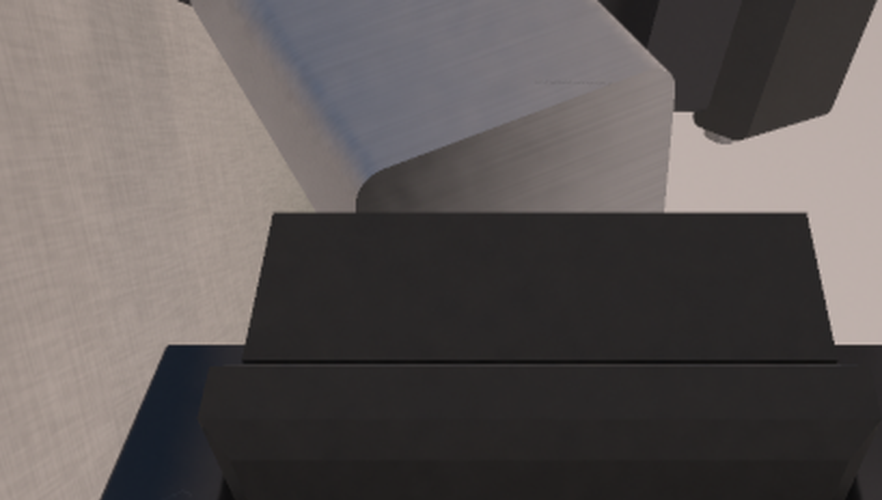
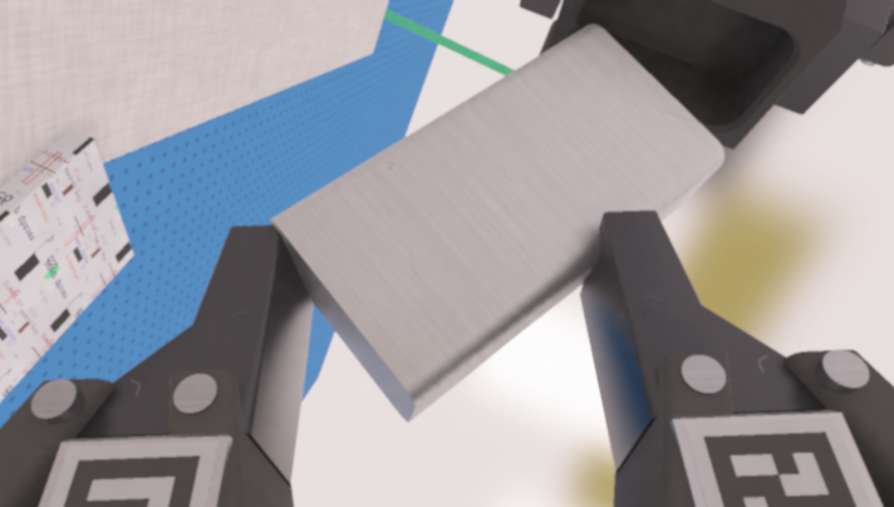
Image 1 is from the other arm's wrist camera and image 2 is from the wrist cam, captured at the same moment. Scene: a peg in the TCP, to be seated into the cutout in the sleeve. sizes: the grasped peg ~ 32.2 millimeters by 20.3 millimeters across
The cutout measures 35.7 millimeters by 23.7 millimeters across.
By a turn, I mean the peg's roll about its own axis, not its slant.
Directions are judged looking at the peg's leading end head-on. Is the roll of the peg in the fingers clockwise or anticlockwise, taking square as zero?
Anticlockwise
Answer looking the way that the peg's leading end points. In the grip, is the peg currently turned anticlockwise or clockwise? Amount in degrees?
Clockwise, 12 degrees
